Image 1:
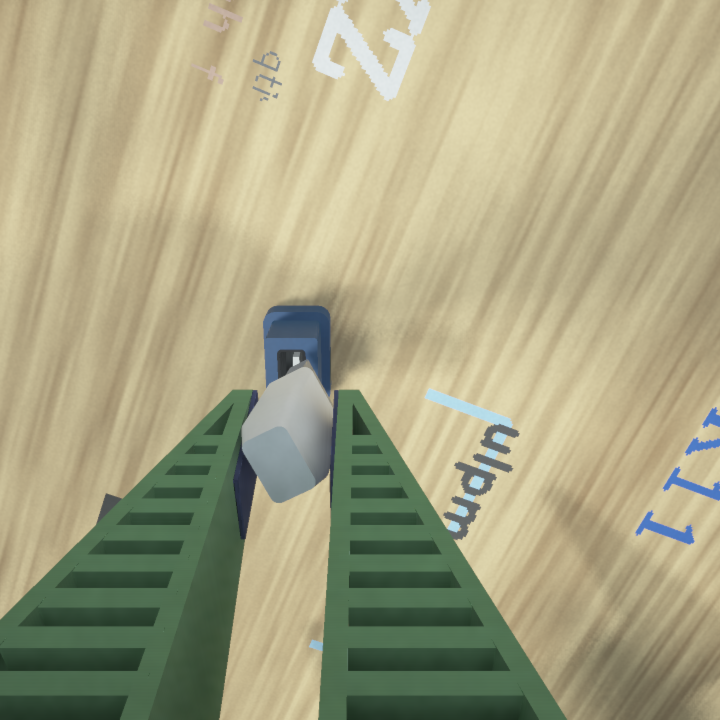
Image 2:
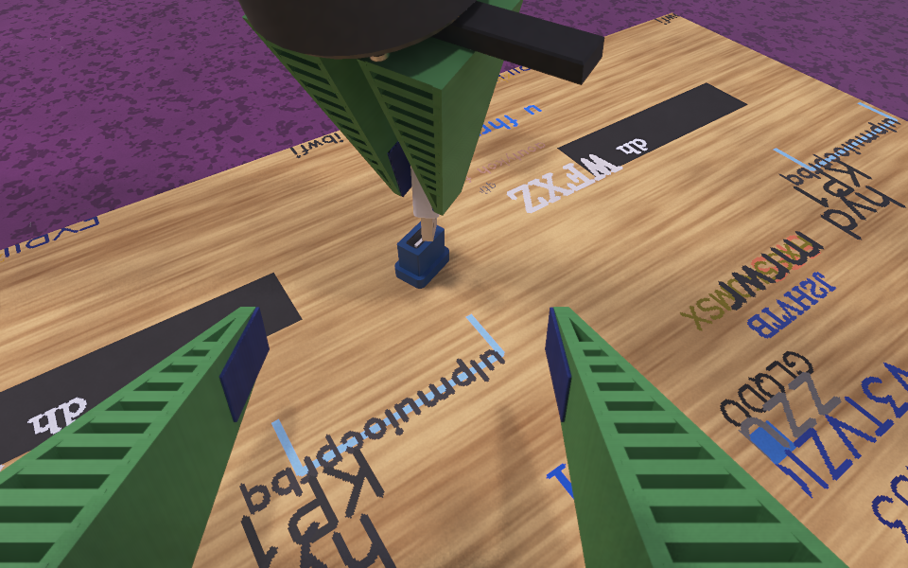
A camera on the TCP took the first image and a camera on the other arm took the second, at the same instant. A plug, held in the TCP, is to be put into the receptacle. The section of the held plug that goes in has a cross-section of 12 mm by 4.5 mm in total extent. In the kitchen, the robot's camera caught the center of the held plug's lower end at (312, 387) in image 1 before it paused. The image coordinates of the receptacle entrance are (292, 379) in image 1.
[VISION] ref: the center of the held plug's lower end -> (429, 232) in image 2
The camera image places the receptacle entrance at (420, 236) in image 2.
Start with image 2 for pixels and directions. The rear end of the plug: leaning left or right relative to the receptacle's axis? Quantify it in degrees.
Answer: 0°
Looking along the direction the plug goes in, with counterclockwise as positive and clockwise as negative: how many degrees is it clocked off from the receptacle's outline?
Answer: 28°
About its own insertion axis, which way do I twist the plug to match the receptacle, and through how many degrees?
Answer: Clockwise, through 28 degrees.
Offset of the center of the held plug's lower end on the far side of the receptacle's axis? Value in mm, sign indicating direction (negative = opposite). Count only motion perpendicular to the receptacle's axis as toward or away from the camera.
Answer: -2.9
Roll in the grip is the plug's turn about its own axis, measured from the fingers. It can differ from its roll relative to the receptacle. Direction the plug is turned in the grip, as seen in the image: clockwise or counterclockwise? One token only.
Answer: counterclockwise
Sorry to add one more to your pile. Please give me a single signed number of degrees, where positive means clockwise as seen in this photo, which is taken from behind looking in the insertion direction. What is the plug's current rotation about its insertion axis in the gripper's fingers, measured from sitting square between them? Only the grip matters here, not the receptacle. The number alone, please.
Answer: -28
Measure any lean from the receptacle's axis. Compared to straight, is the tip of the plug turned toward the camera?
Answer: Yes
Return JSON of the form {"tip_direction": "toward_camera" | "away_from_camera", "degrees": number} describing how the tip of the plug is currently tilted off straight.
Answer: {"tip_direction": "toward_camera", "degrees": 6}
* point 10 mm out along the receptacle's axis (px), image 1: (287, 396)
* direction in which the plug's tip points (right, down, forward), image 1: [0.06, -0.26, 0.96]
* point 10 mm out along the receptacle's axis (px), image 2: (419, 218)
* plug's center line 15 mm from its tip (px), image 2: (428, 201)
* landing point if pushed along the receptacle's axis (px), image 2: (430, 241)
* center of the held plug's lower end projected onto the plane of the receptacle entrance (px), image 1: (313, 379)
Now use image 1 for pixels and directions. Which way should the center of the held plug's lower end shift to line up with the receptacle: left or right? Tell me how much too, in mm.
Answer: left, 4.6 mm
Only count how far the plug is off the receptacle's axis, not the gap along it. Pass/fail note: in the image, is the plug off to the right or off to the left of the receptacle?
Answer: Off to the right
